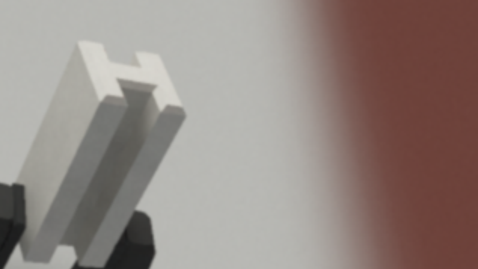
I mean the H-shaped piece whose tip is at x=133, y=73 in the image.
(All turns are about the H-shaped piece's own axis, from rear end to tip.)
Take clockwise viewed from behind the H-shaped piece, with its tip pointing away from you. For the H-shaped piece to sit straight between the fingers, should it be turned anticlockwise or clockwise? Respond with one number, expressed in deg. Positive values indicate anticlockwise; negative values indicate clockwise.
7
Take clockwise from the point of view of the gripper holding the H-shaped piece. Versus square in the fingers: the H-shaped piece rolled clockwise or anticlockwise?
clockwise
